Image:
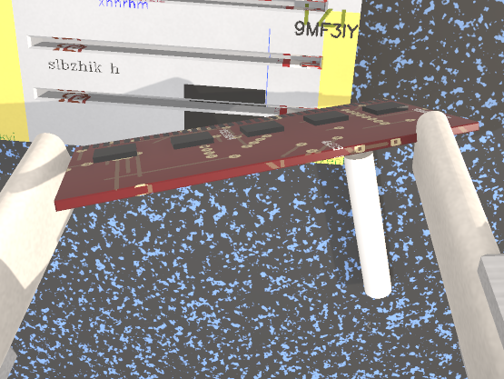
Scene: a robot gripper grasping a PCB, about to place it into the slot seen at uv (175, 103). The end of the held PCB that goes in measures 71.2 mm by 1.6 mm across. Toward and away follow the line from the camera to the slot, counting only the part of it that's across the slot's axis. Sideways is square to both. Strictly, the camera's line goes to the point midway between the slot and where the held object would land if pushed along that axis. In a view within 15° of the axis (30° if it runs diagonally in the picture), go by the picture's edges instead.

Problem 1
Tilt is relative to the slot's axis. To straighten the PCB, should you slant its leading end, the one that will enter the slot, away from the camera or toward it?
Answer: toward
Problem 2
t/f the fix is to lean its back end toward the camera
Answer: false
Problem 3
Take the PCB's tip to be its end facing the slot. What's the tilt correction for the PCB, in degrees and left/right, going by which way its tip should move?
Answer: 12° right
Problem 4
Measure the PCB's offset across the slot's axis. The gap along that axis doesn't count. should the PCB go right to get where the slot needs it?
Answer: no
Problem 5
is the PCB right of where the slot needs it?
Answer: yes
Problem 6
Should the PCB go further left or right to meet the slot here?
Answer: left
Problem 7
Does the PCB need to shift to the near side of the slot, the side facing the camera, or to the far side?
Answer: far
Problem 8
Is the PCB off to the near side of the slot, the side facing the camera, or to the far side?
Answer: near
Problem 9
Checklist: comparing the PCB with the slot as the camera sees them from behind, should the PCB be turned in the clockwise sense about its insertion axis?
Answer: Yes
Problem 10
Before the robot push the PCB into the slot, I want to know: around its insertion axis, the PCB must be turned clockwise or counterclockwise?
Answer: Clockwise
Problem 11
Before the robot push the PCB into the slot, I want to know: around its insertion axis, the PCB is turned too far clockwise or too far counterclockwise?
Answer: Too far counterclockwise
